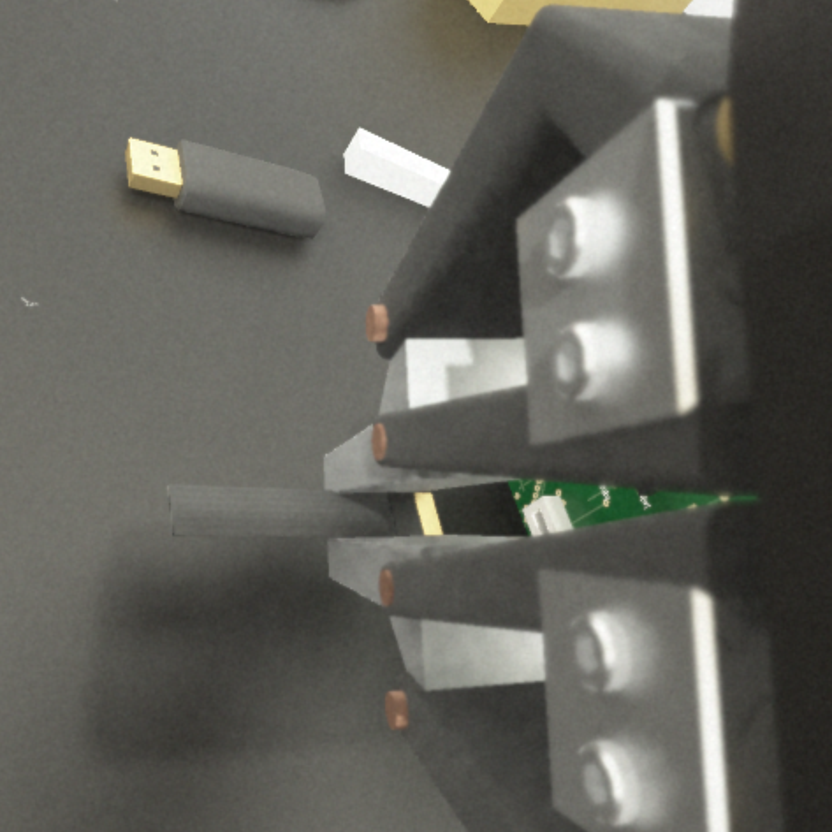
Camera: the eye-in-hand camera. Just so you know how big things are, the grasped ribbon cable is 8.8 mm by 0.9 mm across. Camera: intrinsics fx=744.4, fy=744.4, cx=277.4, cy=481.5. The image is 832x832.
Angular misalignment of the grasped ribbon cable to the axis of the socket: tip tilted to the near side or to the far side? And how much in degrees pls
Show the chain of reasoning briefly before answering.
Tip at (435, 515)
50 mm back along its center line: (181, 510)
If it were straight, that would be at (184, 520)
The difference has a component of 3.3 px to the far side
At about 2.2 px/mm, that's 3.3 / 2.2 = 1.5 mm
Its rear end leans asin(1.5 / 50) = 2° that way, so its tip points to the near side
Answer: near side, 2 degrees

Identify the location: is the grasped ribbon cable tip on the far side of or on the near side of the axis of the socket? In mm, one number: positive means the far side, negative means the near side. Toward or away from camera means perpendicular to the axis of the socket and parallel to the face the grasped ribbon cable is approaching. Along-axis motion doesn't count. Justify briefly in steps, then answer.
Tip at (435, 515), socket at (544, 533)
Gap along the axis ≈ 30.5 mm
Pushed straight in, it lands at (551, 513)
Its miss has a component of 8.6 px to the near side
Scale that way ≈ 3.75 px/mm
Offset = 8.6 / 3.75 = 2.3 mm
Answer: -2.3

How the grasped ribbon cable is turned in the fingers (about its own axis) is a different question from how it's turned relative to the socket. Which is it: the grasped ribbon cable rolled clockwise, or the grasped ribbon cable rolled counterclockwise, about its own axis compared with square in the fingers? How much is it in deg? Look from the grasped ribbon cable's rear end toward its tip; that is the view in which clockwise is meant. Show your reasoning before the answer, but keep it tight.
Across its tip, its midline runs from (429, 494) to (441, 536)
Square in the fingers, that would run from (435, 492) to (435, 538)
So it's rolled about 23° counterclockwise
Answer: counterclockwise, 23 degrees

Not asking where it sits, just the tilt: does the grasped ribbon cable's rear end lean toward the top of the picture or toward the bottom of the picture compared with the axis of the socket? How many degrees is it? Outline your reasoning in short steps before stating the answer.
Tip at (435, 515)
50 mm back along its center line: (181, 510)
If it were straight, that would be at (184, 520)
The difference has a component of 10.0 px toward the top of the picture
At about 6.32 px/mm, that's 10.0 / 6.32 = 1.6 mm
Its rear end leans asin(1.6 / 50) = 2° that way, so its tip points toward the bottom of the picture
Answer: up, 2 degrees

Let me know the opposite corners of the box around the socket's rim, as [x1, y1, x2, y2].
[532, 510, 556, 557]

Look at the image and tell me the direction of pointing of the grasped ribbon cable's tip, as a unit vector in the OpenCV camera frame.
[0.90, 0.04, 0.43]

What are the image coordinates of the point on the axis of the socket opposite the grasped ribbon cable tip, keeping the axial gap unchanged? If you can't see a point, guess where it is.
(428, 537)
